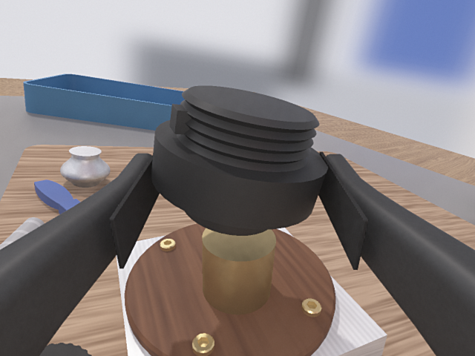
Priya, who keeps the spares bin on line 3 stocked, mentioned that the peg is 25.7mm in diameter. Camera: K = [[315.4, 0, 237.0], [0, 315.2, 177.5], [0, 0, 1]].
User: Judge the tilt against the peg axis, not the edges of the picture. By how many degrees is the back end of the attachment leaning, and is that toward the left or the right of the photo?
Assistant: 9.3°, toward the right.
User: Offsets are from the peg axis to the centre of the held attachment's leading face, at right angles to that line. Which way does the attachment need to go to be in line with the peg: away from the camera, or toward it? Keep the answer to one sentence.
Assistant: It needs to go away from the camera.
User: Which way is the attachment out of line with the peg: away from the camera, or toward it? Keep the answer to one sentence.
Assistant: It is out of line toward the camera.
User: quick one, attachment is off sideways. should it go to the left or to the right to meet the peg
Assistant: to the right
